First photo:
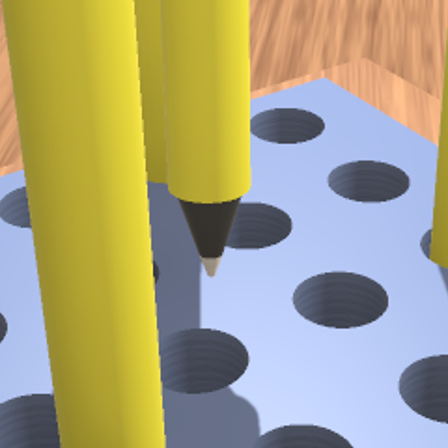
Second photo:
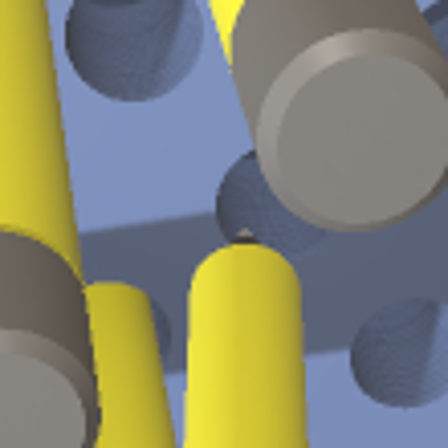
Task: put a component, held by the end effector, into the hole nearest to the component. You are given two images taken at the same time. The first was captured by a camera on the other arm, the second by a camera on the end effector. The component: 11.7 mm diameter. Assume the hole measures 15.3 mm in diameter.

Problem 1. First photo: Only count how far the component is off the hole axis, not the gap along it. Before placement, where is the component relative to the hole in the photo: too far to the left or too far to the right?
It's too far to the right.
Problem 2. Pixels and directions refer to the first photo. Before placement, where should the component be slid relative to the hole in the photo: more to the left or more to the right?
It should be slid more to the left.
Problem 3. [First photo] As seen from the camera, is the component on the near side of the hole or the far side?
far
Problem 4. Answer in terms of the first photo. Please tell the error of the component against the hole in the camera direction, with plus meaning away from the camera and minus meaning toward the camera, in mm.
+5.3 mm
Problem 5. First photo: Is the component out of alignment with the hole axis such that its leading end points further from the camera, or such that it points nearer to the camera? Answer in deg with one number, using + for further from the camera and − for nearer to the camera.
-7
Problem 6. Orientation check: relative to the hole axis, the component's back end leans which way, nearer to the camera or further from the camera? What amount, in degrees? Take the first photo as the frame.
7° further
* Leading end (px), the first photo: [211, 274]
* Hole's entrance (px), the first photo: [197, 359]
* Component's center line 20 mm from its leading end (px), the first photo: [208, 148]
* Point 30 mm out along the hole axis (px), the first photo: [188, 185]
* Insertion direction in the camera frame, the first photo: [-0.01, 0.84, 0.54]
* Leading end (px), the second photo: [245, 234]
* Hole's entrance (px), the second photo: [280, 204]
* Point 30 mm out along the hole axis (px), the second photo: [319, 325]
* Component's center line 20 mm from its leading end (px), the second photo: [245, 320]
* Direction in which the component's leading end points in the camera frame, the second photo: [0.00, -0.60, 0.80]
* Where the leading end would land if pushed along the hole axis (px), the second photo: [233, 191]
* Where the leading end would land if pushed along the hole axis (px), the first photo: [214, 337]
